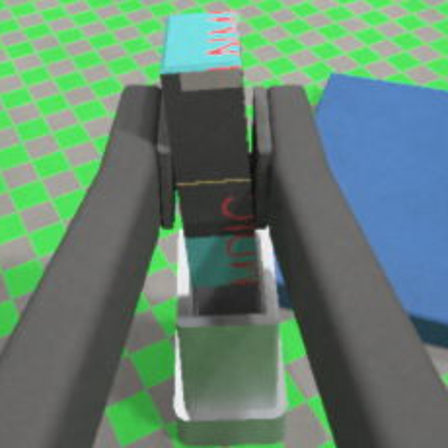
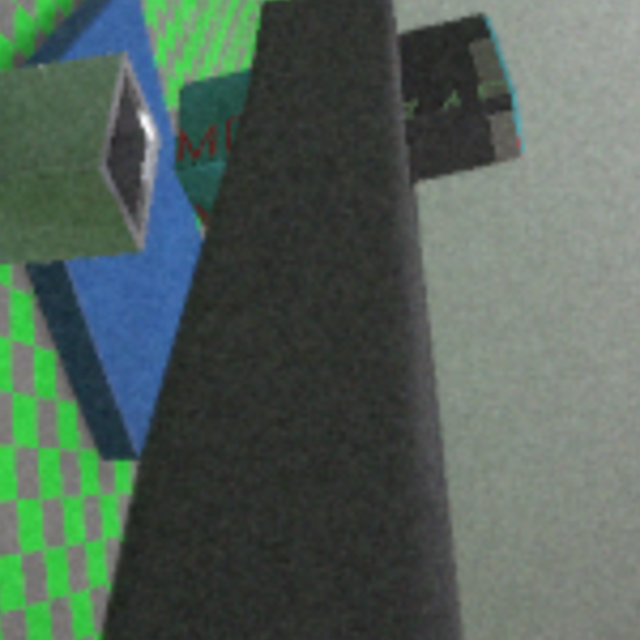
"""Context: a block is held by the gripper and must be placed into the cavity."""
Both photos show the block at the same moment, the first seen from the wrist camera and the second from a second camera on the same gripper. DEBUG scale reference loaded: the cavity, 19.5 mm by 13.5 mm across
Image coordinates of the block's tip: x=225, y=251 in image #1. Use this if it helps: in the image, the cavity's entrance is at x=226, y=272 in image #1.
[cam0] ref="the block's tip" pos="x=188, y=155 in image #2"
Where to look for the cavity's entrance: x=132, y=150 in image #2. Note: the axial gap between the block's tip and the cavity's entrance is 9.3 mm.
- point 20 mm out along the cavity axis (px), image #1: x=223, y=200
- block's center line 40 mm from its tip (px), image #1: x=205, y=77
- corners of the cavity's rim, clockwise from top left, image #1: x=193, y=237, x=256, y=235, x=262, y=310, x=192, y=313
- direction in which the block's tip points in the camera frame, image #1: [0.09, 0.86, 0.51]
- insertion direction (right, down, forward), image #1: [0.03, 0.83, 0.55]
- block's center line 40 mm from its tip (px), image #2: x=454, y=95
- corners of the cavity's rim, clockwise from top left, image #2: x=127, y=75, x=152, y=137, x=138, y=227, x=108, y=165
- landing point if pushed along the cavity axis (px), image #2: x=129, y=163
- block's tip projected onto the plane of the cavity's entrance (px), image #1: x=226, y=283
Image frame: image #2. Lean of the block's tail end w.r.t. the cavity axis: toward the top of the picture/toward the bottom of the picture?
up
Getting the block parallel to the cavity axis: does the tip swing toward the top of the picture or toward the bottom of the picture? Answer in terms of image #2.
up
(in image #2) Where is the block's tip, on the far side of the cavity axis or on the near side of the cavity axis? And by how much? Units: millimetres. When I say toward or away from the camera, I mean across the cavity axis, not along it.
near side, 2.2 mm
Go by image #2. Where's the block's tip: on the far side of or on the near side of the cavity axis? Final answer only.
near side
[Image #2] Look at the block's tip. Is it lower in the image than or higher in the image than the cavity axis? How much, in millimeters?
lower, 1.9 mm
